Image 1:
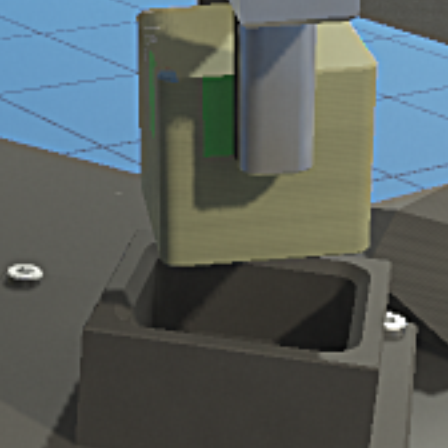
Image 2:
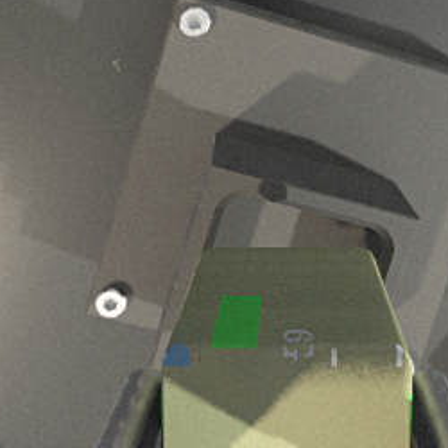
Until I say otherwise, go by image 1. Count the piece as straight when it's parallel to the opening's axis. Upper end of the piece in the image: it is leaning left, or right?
left

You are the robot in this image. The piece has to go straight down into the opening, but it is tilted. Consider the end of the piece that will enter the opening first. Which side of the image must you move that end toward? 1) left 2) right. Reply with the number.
1

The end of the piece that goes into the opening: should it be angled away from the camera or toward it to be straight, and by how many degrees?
Toward the camera, 6°

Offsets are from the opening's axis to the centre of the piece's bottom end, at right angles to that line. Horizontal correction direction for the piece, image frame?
right

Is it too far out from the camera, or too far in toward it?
Too far in toward the camera, 1.2 mm.

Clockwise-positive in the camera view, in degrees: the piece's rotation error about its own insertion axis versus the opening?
-17°

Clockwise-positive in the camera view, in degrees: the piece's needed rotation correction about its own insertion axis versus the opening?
17°
